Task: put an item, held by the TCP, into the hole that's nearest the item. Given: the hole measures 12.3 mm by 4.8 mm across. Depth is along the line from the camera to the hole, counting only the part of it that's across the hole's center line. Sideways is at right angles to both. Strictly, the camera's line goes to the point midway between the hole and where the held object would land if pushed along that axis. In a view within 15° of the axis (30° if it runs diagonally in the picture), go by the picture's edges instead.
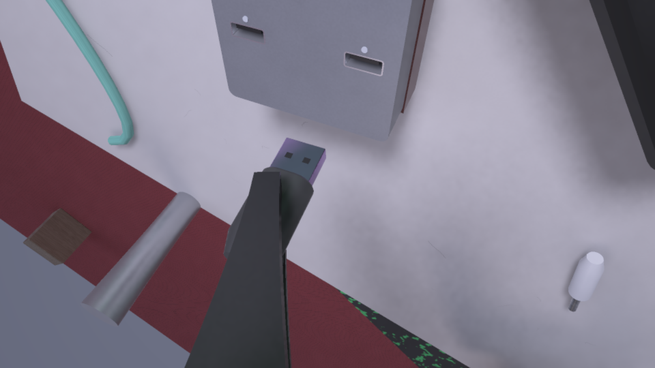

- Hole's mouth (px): [363, 63]
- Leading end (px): [306, 147]
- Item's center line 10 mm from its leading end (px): [291, 174]
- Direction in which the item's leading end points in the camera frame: [0.38, -0.78, 0.50]
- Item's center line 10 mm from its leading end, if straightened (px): [290, 172]
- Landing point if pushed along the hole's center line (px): [351, 77]
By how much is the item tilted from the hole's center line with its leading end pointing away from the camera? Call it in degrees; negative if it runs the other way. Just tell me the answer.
-5
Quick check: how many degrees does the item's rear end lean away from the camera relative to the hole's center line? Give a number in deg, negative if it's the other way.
5
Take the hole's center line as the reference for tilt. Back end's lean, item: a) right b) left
a
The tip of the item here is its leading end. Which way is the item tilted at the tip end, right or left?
Left
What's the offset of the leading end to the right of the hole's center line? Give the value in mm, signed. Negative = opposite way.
-1
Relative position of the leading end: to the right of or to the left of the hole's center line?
Left
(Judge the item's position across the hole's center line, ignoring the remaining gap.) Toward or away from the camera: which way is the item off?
Away from the camera
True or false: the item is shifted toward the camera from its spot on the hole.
False
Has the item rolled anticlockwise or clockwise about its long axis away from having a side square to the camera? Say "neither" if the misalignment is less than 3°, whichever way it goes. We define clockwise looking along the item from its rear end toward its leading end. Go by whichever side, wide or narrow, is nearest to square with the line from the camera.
Anticlockwise
